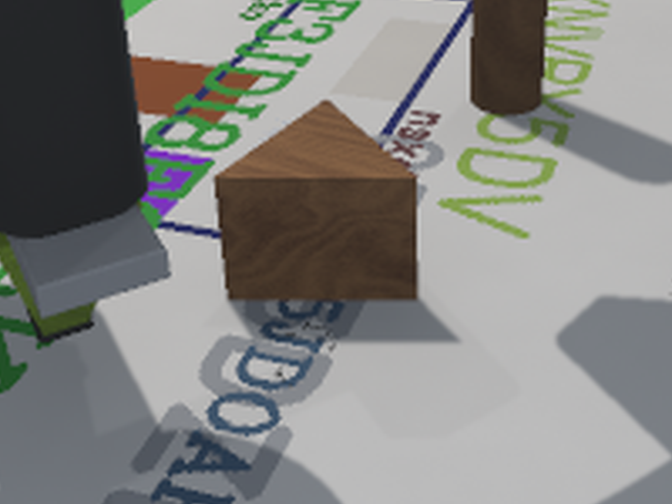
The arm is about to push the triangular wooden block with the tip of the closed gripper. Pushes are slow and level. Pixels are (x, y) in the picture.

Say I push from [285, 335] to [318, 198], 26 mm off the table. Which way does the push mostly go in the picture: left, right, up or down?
up

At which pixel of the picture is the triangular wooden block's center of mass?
[322, 210]

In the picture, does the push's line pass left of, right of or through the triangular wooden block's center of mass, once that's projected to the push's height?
Through it

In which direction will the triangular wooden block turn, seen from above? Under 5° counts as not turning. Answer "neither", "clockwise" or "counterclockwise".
neither
